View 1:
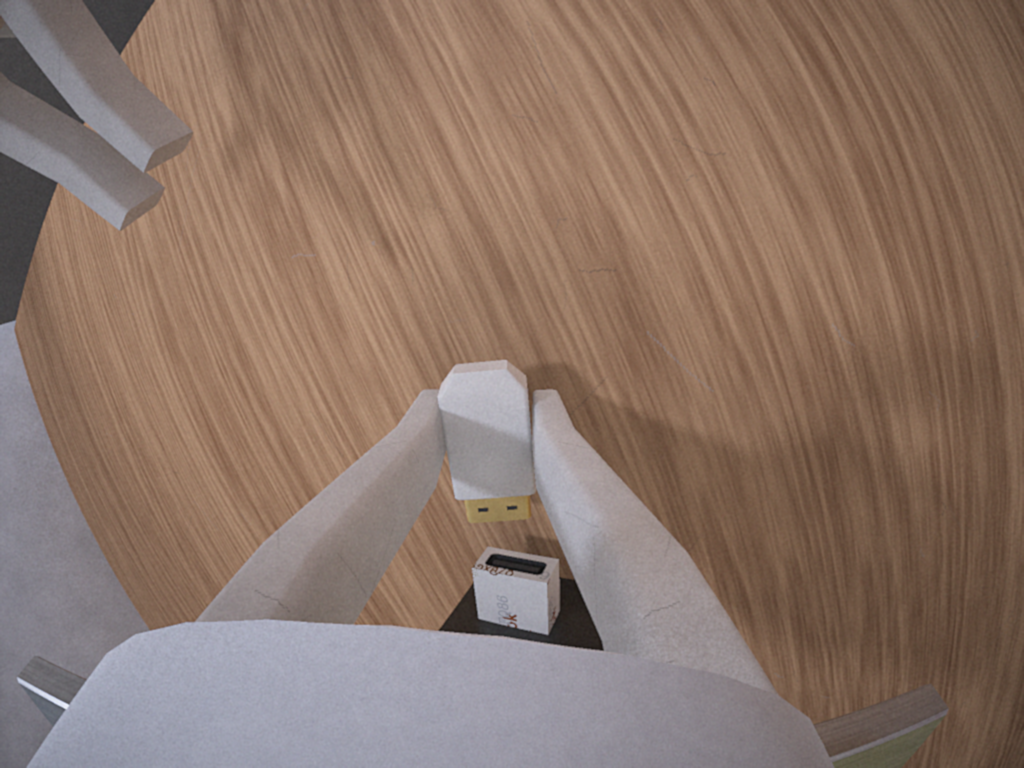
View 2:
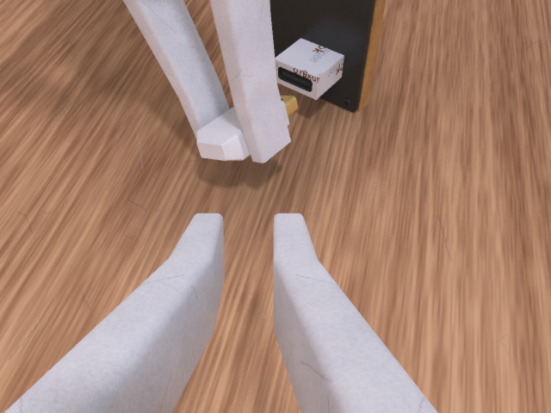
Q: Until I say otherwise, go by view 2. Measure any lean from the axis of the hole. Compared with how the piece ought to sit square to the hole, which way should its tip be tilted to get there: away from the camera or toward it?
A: Toward it

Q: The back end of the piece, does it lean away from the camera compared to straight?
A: No

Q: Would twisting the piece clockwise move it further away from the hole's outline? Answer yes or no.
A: No

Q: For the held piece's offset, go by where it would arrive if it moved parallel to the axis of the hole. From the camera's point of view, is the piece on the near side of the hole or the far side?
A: The near side.

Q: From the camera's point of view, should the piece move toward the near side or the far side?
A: Toward the far side.

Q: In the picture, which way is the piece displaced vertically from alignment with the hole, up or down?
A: Down

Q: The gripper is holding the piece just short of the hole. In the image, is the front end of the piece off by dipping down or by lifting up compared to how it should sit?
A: down

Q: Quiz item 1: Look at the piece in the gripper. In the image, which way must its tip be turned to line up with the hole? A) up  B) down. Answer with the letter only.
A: A
